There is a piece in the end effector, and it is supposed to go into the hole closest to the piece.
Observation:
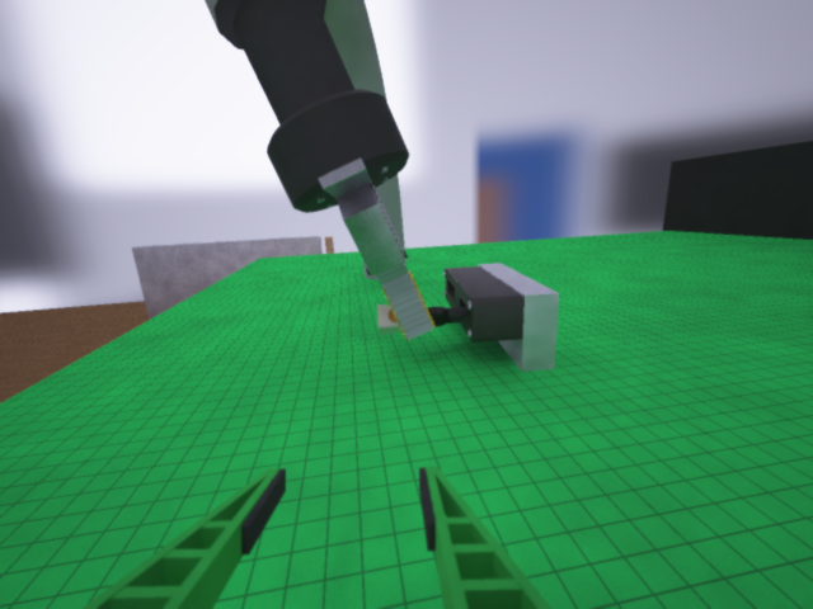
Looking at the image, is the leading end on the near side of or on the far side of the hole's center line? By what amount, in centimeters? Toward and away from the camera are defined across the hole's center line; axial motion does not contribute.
Unclear from this view: somewhere between 1.00 cm to the near side and 1.10 cm to the far side. A closer look or another angle would help.
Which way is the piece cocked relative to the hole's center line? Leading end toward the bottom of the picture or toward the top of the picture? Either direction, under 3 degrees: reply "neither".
neither
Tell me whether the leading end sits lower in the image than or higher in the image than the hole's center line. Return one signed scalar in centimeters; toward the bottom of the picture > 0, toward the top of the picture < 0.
0.57
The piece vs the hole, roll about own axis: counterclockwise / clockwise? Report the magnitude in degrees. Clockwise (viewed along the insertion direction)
Counterclockwise, 31 degrees
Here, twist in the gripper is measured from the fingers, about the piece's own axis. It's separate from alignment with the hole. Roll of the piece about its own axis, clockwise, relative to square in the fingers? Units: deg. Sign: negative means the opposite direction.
-25
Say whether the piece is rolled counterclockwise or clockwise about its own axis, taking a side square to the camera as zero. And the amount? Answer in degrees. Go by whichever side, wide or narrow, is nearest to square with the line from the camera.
Counterclockwise, 13 degrees
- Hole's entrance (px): x=463, y=306
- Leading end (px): x=463, y=314
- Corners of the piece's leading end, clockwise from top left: x=465, y=306, x=466, y=315, x=461, y=322, x=460, y=314
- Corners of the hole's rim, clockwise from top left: x=459, y=297, x=466, y=306, x=466, y=316, x=460, y=306
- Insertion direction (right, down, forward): [1.00, -0.06, 0.02]
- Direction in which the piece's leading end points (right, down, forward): [1.00, -0.07, 0.01]
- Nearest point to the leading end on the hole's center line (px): x=461, y=306
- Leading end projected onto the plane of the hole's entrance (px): x=465, y=314
